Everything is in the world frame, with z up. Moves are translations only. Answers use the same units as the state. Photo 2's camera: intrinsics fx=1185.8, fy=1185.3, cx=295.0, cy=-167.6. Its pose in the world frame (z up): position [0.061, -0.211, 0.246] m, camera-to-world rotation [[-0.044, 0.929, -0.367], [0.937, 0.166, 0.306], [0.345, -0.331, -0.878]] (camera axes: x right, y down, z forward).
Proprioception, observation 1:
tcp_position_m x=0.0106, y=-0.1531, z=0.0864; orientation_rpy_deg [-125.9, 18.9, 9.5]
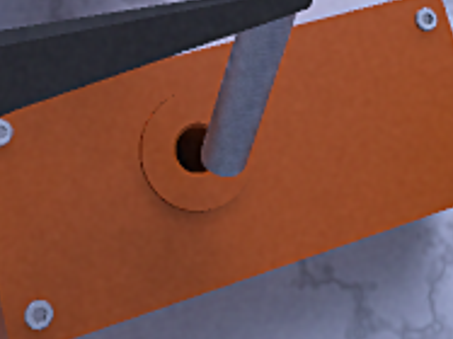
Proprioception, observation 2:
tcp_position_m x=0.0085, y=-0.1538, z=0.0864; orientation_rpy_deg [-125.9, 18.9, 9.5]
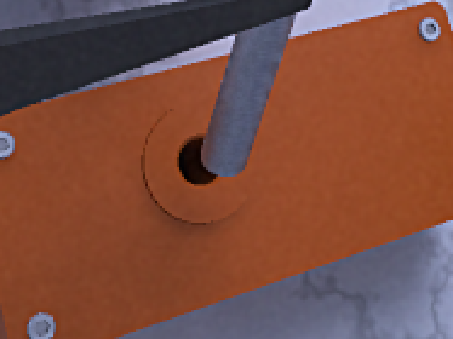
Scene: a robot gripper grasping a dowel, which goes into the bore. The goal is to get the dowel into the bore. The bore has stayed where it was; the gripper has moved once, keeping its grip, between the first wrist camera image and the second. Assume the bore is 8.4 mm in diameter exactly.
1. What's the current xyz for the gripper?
x=0.0085, y=-0.1538, z=0.0864
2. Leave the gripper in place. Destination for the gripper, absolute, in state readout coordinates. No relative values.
x=0.0085, y=-0.1538, z=0.0864
